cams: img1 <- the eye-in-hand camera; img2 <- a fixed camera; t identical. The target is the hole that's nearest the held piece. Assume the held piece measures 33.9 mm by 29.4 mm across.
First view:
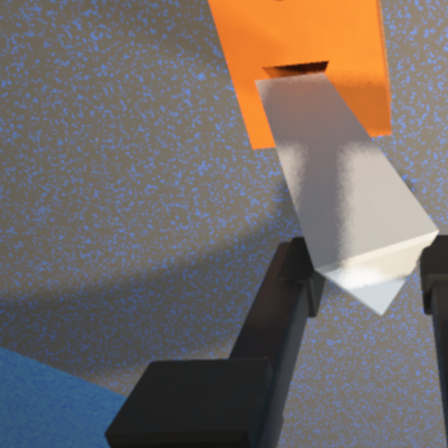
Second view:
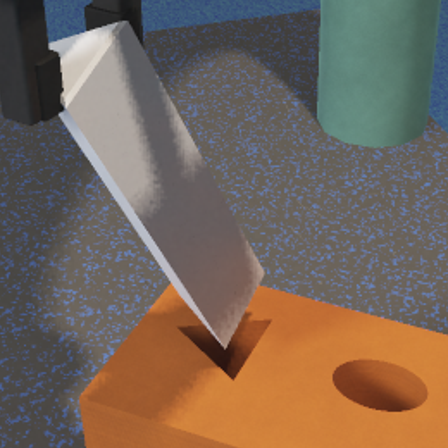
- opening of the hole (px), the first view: [299, 83]
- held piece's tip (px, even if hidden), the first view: [292, 93]
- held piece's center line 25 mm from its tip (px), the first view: [302, 114]
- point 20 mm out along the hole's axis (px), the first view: [291, 92]
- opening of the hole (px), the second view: [227, 341]
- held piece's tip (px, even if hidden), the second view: [224, 306]
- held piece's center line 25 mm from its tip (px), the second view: [199, 268]
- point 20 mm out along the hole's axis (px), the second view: [226, 300]
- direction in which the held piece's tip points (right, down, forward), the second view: [0.29, 0.59, 0.75]
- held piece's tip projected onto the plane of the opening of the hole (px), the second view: [224, 339]
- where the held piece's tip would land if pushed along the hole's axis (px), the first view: [299, 86]

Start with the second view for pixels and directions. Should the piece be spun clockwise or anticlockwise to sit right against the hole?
anticlockwise

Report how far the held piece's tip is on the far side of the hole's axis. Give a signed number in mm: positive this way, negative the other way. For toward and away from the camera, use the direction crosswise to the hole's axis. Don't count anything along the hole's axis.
1.4

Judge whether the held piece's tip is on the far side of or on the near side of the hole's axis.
far side

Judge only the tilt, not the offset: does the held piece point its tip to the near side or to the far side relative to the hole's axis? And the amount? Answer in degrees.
15 deg to the far side

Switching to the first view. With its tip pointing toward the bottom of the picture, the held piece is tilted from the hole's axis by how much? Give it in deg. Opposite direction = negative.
-9

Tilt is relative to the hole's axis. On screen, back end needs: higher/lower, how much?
Higher, 9°
